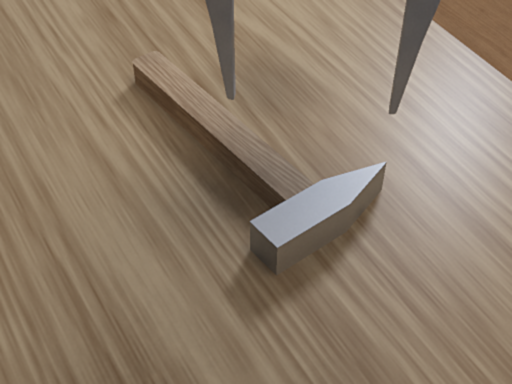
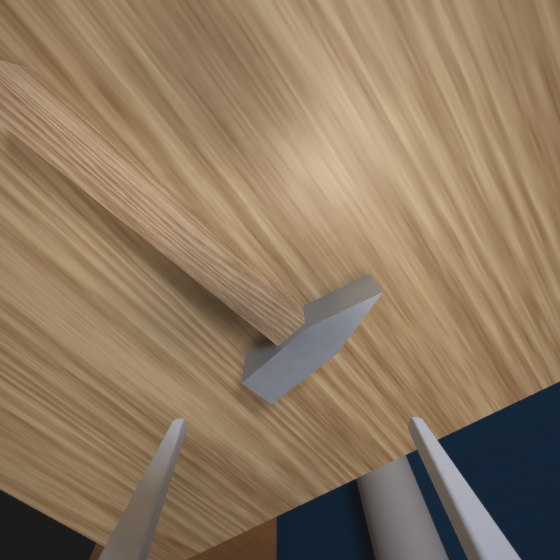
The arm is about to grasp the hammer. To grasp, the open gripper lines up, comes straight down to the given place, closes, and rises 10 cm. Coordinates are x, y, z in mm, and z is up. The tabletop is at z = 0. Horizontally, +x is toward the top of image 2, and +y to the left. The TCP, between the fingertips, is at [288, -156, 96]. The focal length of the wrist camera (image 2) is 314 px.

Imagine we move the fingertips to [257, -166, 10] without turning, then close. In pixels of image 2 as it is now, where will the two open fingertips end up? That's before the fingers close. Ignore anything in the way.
[236, 355] and [368, 355]

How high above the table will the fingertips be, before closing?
10 mm

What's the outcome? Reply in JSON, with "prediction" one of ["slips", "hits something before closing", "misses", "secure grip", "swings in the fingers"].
{"prediction": "swings in the fingers"}
